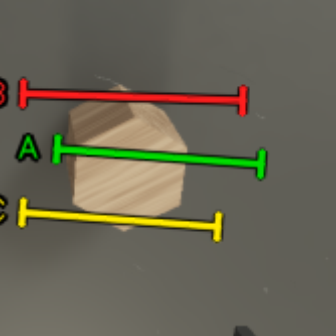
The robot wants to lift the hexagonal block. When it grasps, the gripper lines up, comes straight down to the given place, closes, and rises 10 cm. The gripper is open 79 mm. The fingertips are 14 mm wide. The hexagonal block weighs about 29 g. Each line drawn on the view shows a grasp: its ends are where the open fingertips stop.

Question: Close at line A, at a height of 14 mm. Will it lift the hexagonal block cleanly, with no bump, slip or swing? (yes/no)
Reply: yes
